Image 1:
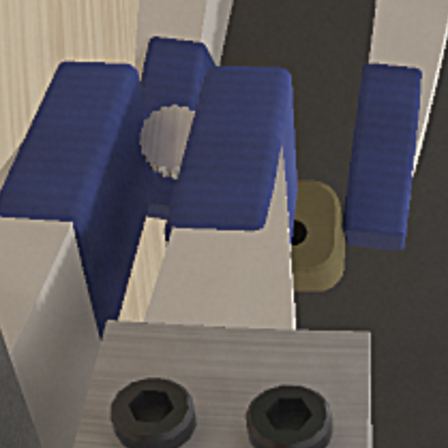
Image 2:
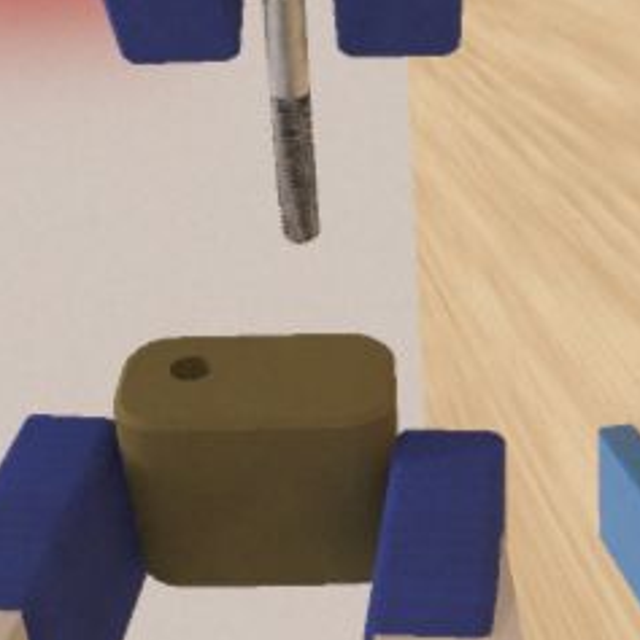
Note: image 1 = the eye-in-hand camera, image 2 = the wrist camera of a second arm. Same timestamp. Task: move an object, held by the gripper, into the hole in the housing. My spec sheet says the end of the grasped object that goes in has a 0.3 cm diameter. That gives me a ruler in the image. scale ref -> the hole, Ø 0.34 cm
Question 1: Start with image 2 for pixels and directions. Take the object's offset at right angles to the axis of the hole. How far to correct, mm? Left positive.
9.7 mm
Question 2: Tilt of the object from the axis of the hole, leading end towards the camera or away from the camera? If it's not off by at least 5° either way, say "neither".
Away
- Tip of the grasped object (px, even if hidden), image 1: (206, 215)
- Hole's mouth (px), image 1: (294, 232)
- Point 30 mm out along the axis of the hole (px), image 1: (270, 173)
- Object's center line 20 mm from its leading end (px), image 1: (179, 151)
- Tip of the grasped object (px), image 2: (300, 233)
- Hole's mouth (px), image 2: (190, 368)
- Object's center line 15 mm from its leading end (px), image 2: (287, 59)
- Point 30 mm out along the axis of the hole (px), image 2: (150, 13)
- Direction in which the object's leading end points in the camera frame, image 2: [-0.06, 0.78, 0.63]
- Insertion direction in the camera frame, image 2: [-0.04, 0.85, 0.53]
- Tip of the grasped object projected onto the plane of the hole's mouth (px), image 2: (310, 360)
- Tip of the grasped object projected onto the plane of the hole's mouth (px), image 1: (220, 235)
